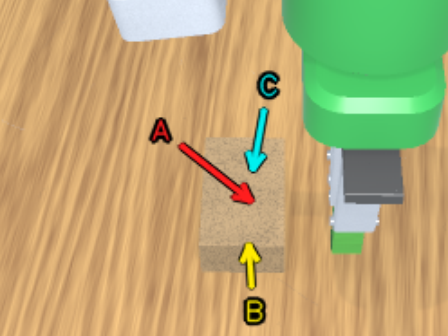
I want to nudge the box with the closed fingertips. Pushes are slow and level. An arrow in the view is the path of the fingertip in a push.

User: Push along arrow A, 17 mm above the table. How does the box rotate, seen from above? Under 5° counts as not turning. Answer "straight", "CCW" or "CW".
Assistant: CW
